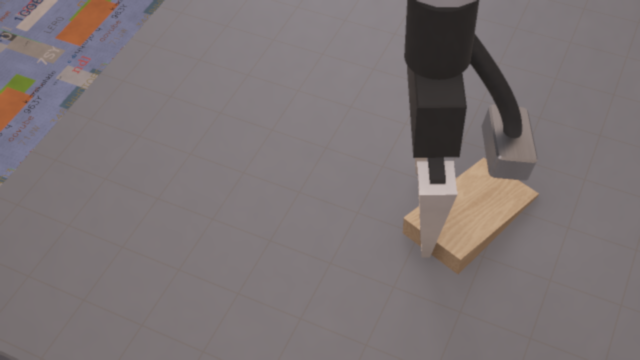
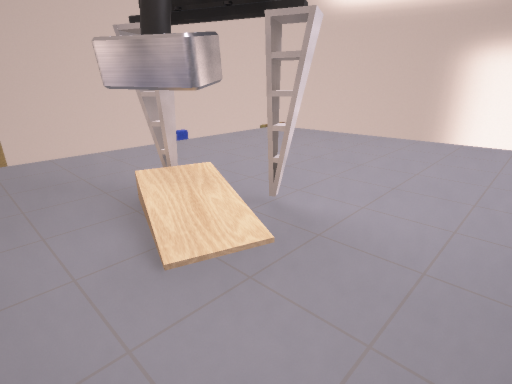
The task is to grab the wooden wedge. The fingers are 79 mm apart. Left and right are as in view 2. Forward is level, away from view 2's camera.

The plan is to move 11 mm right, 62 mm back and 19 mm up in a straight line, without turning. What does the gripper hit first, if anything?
The wooden wedge
